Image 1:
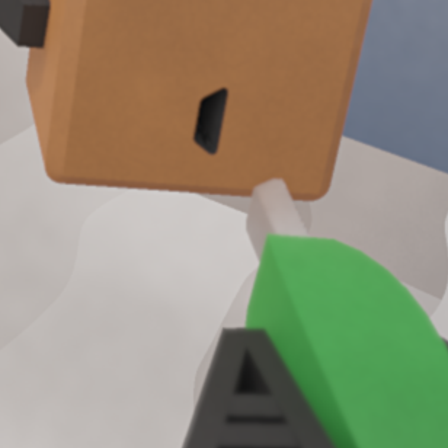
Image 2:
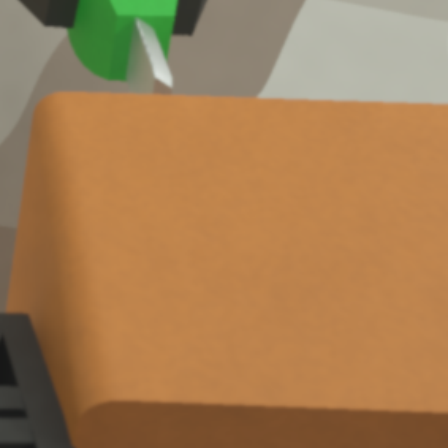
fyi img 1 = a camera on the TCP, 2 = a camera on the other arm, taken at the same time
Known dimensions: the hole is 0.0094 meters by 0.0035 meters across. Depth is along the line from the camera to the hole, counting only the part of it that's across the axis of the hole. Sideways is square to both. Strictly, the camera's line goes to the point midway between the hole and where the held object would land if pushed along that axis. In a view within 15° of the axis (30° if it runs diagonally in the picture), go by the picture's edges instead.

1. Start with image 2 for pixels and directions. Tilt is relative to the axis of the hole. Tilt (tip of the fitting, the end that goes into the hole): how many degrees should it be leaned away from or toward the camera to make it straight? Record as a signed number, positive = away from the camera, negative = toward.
6°

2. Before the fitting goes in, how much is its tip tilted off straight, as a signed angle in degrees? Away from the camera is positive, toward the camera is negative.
-6°

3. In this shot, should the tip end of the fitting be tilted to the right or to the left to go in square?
It should be tilted to the left.

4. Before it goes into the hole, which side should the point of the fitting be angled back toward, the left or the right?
It should be angled back toward the left.

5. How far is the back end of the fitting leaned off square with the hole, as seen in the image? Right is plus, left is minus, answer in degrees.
-2°
